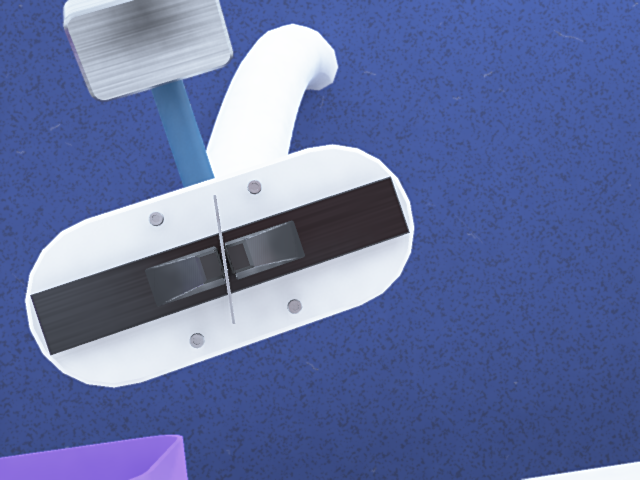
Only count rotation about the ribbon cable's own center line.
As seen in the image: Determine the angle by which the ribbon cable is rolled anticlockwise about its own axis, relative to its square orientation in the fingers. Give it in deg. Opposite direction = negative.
-10

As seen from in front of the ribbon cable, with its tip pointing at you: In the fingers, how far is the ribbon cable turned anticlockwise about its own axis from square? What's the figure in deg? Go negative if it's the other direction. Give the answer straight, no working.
-10
